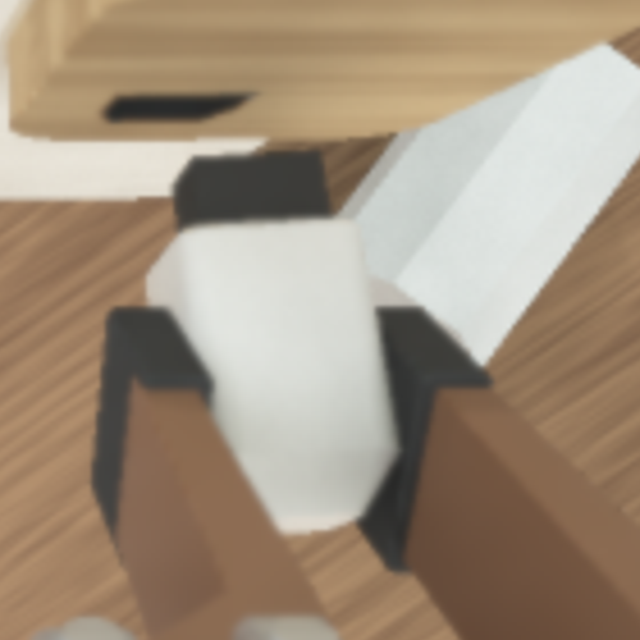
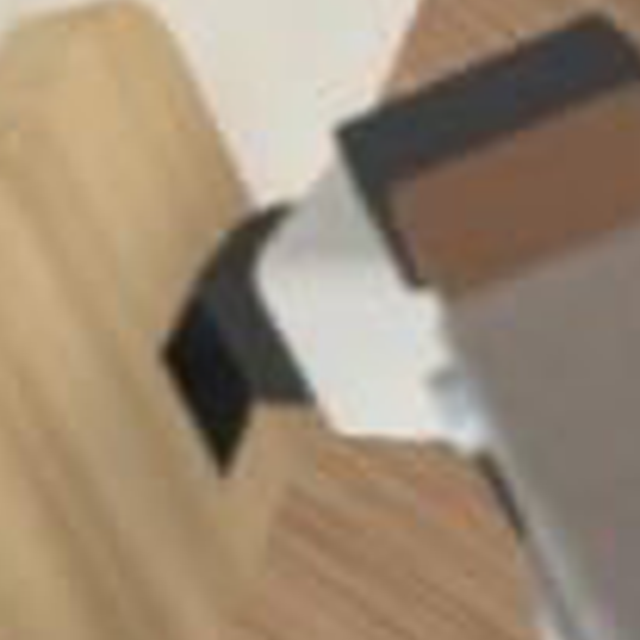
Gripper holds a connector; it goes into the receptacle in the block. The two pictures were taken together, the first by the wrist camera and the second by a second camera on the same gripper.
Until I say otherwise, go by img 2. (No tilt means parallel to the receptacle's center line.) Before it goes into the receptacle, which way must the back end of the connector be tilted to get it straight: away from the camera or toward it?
The back end must be tilted 11° away from the camera.
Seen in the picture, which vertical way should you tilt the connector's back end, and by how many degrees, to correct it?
Up, 5°
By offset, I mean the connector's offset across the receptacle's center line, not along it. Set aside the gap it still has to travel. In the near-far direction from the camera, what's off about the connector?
It's too near the camera.
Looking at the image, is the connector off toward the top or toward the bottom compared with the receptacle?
It's off toward the top of the image.
